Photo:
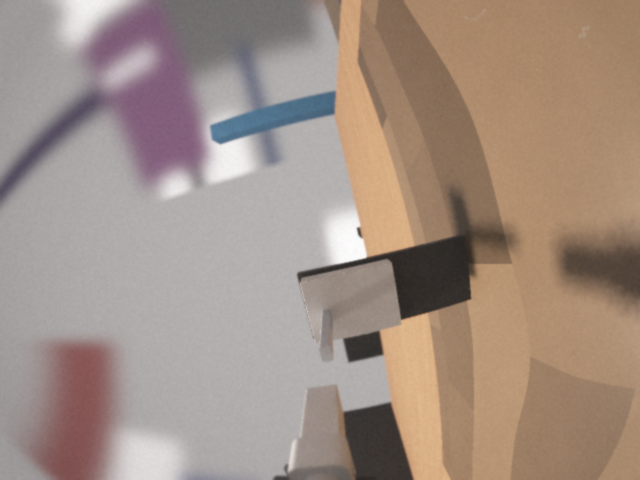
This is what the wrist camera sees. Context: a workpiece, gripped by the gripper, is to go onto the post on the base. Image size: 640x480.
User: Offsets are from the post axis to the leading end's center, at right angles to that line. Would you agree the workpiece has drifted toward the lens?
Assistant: No
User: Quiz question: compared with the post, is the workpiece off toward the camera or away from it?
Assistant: Away from it
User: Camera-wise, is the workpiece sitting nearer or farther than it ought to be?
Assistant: farther
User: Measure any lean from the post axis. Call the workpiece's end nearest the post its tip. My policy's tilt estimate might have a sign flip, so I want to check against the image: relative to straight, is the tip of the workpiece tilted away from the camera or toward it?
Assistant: The tip is tilted away from the camera.
